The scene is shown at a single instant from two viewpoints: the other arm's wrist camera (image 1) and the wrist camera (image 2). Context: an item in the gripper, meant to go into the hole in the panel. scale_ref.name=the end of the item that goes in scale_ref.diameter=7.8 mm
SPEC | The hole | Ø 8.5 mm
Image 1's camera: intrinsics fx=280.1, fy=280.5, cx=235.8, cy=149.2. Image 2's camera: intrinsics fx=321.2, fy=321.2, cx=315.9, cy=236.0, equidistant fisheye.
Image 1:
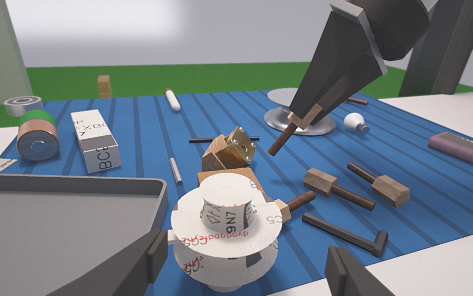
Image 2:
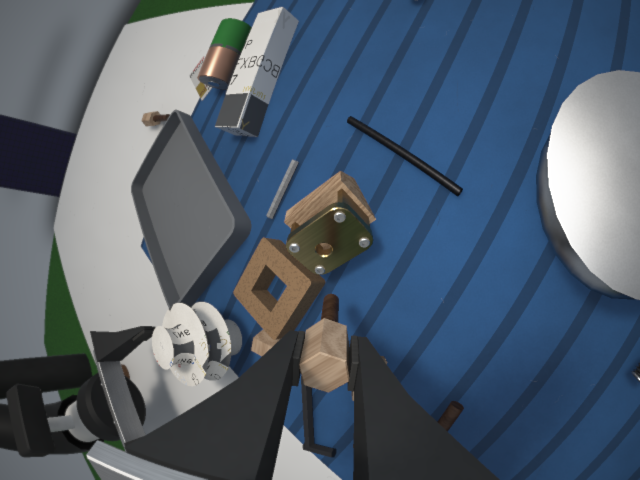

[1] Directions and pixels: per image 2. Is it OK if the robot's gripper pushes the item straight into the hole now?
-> No. Tilt the item's back end 2° right and 22° to the far side, pivoting on its tip. Shift the item 4.8 mm left and 16.4 mm to the near side. Then slide it straight in.
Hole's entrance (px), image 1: x=244, y=147
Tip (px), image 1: x=270, y=153
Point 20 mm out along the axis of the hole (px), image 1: x=261, y=137
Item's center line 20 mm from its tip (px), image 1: x=284, y=136
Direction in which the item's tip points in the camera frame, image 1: [-0.59, 0.76, 0.27]
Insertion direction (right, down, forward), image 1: [-0.78, 0.46, 0.41]
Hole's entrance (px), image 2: x=323, y=249
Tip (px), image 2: x=331, y=300
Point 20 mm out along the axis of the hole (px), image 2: x=322, y=276
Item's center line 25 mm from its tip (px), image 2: x=329, y=326
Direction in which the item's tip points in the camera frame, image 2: [0.08, -0.26, 0.96]
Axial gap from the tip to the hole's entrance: 20.1 mm
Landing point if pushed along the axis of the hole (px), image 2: x=331, y=273
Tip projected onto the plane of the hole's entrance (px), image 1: x=252, y=163
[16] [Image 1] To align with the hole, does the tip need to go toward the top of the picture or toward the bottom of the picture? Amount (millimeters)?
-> 16.9 mm up
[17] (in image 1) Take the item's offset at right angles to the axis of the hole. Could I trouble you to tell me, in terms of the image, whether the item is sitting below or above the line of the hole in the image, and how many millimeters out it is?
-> Below, 16.9 mm
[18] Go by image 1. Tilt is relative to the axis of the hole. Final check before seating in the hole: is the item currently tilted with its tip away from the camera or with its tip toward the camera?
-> It is tilted with its tip 7° toward the camera.
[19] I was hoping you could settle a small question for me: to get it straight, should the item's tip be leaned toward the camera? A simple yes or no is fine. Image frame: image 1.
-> No
